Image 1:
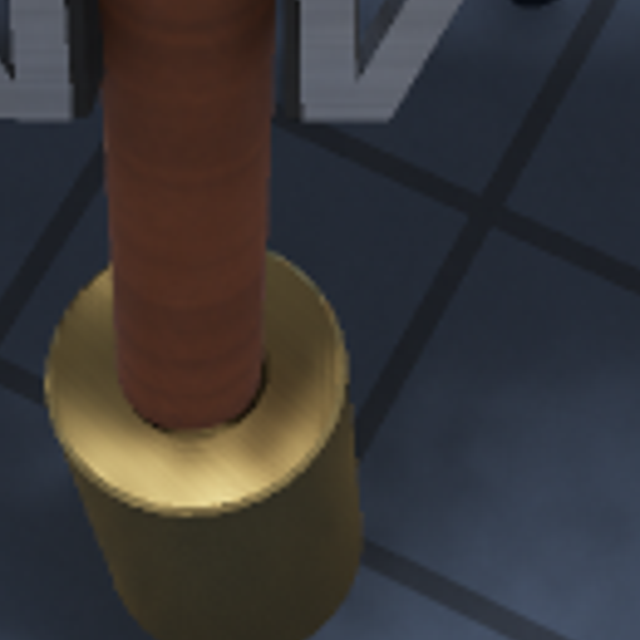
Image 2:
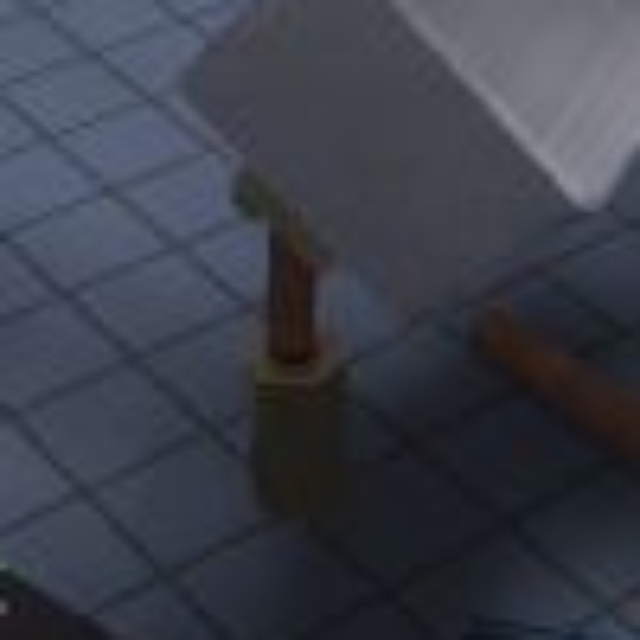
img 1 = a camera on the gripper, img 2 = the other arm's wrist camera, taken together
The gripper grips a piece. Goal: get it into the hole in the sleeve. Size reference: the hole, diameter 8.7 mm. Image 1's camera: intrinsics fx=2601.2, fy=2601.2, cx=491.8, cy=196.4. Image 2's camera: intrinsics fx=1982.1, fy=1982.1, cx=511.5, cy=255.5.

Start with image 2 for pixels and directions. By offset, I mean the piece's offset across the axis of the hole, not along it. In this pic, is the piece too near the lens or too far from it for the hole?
Too far
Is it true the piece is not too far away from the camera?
No
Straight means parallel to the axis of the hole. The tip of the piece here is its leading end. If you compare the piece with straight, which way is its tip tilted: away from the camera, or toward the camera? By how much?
Away from the camera, 8 degrees
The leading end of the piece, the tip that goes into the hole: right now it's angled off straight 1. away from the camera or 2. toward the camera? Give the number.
1
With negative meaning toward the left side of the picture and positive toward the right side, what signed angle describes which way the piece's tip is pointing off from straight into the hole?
-4°
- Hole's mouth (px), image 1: (195, 369)
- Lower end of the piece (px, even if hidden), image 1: (189, 372)
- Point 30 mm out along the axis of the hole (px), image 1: (142, 142)
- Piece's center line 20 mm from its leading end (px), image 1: (188, 184)
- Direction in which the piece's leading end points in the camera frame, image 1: [-0.09, 0.54, 0.83]
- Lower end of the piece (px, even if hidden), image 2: (289, 339)
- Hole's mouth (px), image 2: (294, 350)
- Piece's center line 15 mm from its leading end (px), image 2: (292, 278)
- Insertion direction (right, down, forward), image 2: [-0.02, 0.81, 0.59]
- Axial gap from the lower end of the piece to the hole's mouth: 2 mm
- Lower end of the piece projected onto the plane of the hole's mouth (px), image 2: (289, 348)
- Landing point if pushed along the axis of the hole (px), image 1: (192, 385)
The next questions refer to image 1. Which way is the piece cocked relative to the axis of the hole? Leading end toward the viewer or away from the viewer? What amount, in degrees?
6 deg toward
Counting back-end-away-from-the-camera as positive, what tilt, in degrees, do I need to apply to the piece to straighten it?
-6 degrees
